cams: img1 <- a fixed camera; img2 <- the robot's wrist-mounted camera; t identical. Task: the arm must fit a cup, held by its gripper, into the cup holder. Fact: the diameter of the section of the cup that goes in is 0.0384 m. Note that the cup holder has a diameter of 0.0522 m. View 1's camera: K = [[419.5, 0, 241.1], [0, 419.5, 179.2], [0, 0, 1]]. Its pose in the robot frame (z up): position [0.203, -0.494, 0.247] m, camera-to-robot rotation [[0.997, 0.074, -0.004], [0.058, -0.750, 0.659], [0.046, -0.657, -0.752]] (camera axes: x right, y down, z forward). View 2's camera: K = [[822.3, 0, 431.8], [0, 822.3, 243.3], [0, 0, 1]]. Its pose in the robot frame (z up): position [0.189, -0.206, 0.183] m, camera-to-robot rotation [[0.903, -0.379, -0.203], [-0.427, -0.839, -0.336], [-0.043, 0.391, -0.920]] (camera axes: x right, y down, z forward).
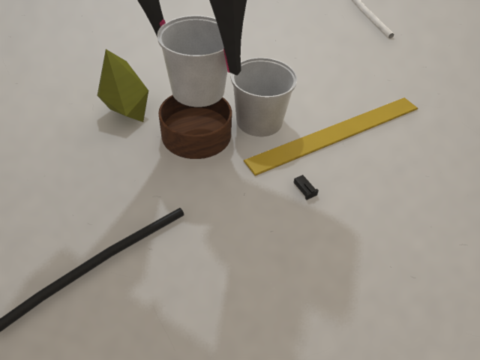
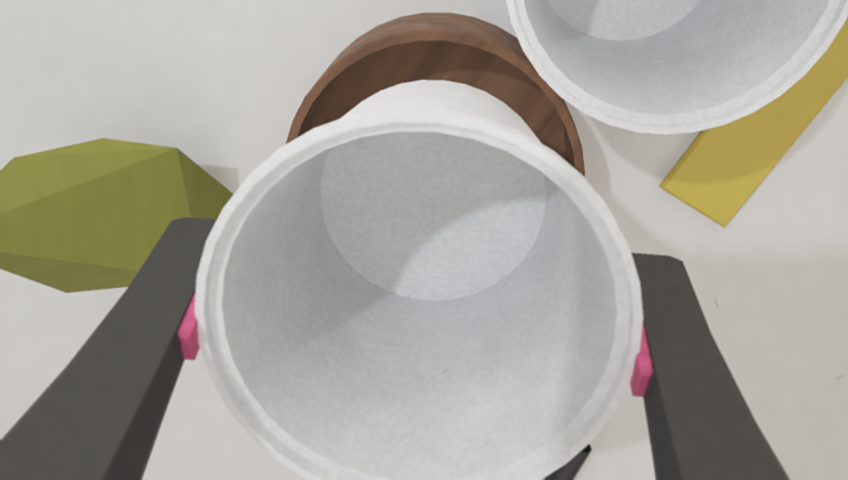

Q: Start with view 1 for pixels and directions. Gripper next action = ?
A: It's lined up and straight, so slide it straight in.
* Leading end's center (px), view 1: (198, 90)
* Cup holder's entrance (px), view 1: (195, 111)
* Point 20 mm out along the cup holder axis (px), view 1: (194, 89)
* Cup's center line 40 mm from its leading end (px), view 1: (196, 40)
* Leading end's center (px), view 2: (432, 197)
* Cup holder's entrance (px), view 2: (432, 184)
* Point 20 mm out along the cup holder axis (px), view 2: (427, 224)
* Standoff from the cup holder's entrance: 17.7 mm
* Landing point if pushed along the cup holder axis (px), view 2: (437, 164)
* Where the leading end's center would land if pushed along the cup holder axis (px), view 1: (199, 109)
